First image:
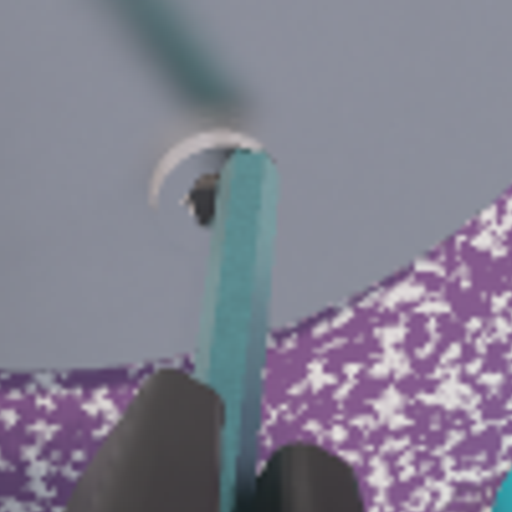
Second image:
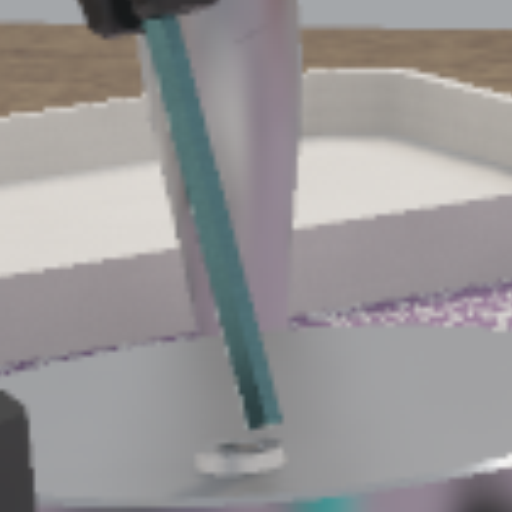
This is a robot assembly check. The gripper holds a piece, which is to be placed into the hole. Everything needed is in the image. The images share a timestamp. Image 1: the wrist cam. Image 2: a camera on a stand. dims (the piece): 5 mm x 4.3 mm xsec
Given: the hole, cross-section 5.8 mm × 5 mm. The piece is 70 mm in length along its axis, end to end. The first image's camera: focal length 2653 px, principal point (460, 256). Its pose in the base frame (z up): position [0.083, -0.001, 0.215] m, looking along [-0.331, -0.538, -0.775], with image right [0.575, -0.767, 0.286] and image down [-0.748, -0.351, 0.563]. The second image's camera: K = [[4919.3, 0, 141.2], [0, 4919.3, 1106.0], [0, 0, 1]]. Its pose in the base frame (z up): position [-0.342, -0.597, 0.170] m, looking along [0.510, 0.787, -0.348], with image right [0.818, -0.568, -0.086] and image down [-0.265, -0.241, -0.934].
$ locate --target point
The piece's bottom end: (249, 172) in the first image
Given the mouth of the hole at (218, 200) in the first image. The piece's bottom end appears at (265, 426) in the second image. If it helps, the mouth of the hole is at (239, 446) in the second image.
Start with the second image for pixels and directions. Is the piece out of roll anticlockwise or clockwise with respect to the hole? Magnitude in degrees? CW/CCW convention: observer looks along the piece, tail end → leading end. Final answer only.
Anticlockwise, 2°
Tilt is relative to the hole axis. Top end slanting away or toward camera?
away
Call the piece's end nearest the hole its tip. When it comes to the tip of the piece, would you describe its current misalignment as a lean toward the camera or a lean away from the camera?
Toward
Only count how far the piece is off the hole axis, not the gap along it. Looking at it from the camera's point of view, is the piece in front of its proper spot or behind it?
behind
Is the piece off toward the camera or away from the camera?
away from the camera
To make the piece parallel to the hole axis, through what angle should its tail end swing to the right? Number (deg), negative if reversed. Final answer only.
10
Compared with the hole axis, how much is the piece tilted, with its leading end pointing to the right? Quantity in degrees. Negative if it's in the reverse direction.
10
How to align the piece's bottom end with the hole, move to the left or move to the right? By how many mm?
Left, 3 mm
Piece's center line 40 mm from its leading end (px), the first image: (226, 395)
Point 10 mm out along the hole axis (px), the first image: (245, 267)
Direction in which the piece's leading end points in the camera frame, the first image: [-0.03, -0.41, 0.91]
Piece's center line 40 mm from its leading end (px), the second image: (183, 111)
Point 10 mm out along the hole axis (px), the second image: (233, 367)
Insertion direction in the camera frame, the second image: [0.09, 0.93, 0.35]
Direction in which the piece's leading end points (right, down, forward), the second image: [0.26, 0.96, 0.07]
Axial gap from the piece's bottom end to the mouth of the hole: 2 mm
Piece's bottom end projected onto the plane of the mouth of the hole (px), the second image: (266, 440)
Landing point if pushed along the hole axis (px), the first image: (245, 162)
